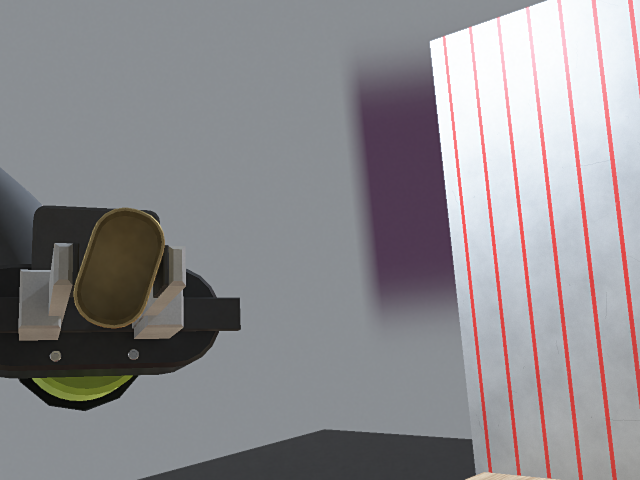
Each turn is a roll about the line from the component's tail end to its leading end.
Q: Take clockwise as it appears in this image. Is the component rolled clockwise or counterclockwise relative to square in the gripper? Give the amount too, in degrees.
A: Clockwise, 16 deg

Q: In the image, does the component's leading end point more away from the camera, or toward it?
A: Toward

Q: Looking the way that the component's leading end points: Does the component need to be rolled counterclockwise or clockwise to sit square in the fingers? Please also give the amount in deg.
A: Clockwise, 16 deg
